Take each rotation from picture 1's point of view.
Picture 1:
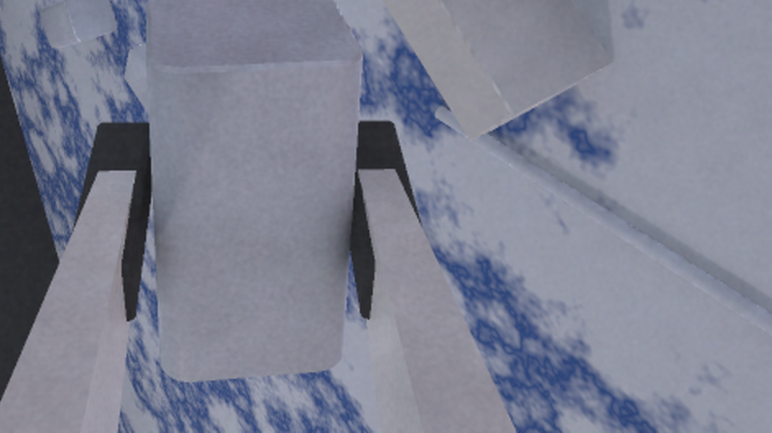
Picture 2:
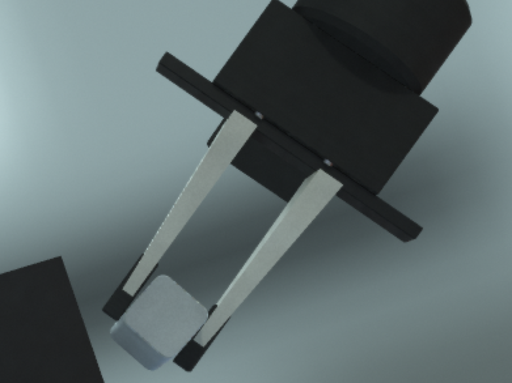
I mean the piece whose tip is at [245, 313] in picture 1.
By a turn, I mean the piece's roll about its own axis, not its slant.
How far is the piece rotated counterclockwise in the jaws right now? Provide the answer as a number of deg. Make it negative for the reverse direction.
6
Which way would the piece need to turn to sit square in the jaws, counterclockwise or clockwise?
clockwise
